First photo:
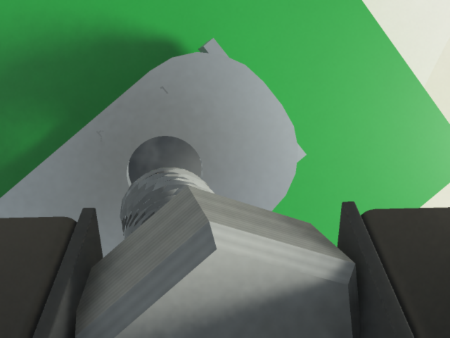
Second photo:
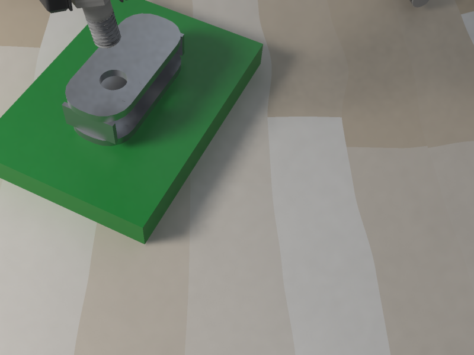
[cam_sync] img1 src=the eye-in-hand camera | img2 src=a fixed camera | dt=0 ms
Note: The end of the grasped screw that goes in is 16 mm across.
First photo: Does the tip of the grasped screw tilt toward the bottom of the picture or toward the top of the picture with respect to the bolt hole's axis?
up

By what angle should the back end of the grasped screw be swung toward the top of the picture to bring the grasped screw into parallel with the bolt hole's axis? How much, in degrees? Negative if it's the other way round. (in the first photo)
+4

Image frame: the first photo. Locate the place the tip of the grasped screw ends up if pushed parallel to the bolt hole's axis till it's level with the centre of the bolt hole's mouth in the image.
[165, 173]

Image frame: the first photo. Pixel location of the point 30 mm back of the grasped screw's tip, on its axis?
[204, 297]

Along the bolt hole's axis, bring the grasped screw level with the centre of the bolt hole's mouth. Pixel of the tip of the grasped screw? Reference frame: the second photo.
[113, 79]

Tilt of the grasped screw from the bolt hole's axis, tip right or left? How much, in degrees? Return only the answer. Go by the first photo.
left, 7 degrees

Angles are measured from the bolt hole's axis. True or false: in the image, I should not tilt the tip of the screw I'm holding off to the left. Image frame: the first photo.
True

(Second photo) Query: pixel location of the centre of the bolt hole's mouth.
[113, 79]

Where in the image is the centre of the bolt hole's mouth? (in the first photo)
[165, 173]

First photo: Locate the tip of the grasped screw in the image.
[168, 211]

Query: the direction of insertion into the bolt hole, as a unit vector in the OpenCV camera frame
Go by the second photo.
[-0.06, 0.57, 0.82]

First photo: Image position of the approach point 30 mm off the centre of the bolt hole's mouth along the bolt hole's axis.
[167, 206]

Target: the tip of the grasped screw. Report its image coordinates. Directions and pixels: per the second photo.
[107, 39]

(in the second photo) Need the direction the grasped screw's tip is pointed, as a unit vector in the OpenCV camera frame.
[0.07, 0.58, 0.81]

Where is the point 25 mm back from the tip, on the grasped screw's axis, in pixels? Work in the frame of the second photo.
[96, 4]

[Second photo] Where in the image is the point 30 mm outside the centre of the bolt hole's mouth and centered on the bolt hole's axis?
[108, 43]
